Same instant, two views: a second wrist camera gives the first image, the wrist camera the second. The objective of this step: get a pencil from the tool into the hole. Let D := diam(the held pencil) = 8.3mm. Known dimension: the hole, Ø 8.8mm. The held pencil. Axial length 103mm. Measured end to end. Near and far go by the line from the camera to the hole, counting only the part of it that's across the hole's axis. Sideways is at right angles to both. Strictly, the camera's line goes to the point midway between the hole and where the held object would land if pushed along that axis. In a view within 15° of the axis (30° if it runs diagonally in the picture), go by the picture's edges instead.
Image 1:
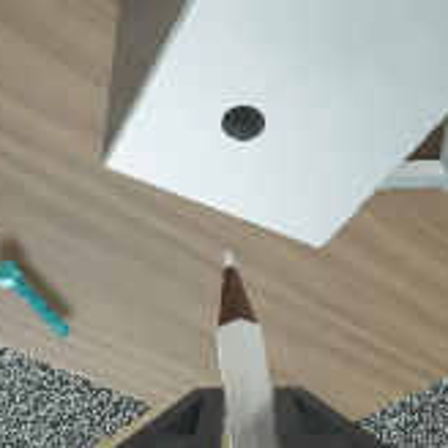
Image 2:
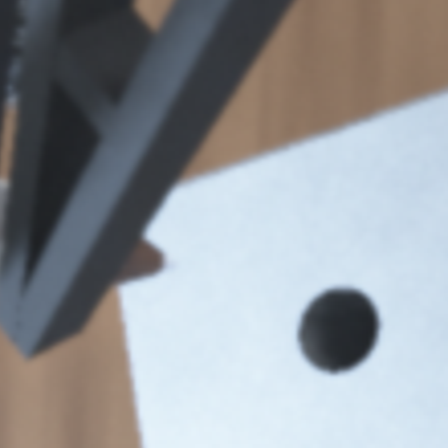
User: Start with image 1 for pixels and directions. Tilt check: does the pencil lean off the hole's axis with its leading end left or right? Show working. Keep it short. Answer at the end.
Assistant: Leading end at [227, 250]
30 mm back along its center line: [246, 393]
If it were straight, that would be at [227, 394]
The difference has a component of 19.7 px right
At about 6.28 px/mm, that's 19.7 / 6.28 = 3.1 mm
Its rear end leans asin(3.1 / 30) = 6° that way, so its leading end points left
Answer: left
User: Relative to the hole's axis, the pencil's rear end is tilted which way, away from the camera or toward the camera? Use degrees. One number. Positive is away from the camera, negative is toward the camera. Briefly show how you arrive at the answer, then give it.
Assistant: If it were straight, the pencil would be seen about 49° from end-on
It's seen about 49° from end-on
Its rear end leans 49 - 49 = 0°
Answer: 0
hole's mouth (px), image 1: [243, 123]
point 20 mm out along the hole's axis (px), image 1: [243, 197]
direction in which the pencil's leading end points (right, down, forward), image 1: [-0.11, -0.86, 0.49]
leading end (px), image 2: [173, 265]
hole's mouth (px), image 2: [338, 330]
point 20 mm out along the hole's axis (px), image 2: [255, 305]
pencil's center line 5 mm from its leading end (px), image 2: [150, 261]
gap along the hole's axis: 32.4 mm
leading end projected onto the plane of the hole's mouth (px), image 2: [318, 311]
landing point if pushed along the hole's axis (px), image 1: [228, 124]
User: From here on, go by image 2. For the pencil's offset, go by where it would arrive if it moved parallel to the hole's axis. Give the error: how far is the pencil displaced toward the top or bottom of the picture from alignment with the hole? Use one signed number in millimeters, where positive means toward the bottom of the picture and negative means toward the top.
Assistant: -1.2 mm
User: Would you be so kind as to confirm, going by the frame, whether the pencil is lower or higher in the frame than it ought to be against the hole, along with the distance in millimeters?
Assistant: Higher, 1.2 mm
